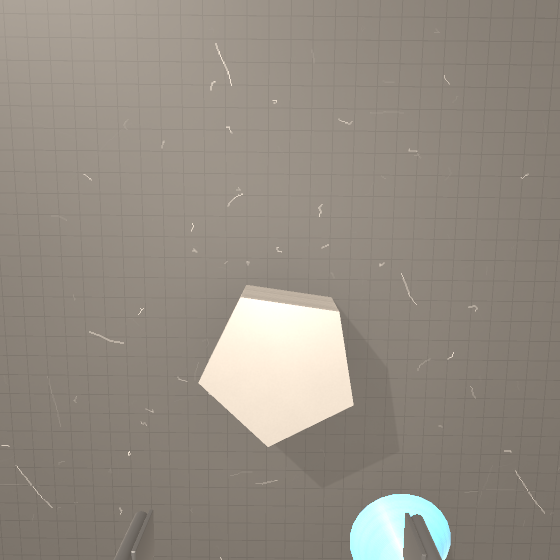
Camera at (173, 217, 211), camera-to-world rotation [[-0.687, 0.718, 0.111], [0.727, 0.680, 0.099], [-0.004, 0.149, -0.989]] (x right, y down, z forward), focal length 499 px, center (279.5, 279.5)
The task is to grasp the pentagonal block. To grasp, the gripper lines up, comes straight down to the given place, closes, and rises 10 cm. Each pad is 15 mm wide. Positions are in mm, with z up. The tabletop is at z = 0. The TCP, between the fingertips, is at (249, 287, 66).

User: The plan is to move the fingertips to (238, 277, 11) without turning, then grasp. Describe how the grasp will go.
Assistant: It slips out as the fingers close.

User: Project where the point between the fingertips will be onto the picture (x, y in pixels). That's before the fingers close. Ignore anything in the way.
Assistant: (281, 417)

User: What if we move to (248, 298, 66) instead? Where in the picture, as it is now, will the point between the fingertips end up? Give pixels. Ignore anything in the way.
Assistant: (305, 553)

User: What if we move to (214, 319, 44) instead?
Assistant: (410, 484)

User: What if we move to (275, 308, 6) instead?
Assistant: (274, 512)

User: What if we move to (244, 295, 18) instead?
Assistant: (302, 461)

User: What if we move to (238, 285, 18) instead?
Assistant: (293, 437)

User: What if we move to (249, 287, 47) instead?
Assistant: (279, 498)

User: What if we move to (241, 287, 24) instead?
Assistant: (291, 451)
